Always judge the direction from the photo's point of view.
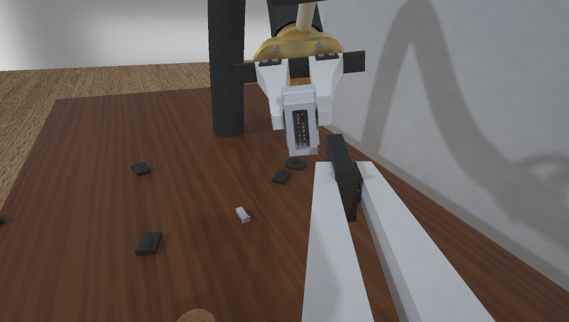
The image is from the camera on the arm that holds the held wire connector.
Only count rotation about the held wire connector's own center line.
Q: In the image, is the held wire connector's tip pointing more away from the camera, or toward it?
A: away

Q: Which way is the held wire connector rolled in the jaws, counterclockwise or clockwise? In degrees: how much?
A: counterclockwise, 4°
